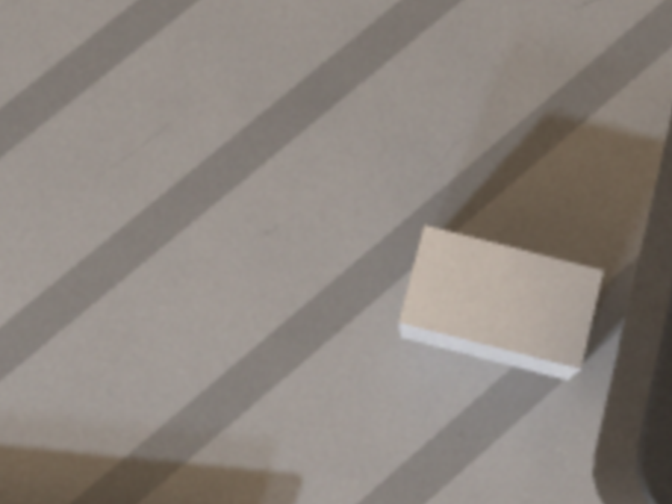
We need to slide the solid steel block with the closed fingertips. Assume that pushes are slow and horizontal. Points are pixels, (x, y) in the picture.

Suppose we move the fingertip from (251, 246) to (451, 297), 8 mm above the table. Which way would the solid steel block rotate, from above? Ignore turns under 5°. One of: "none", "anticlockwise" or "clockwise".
none
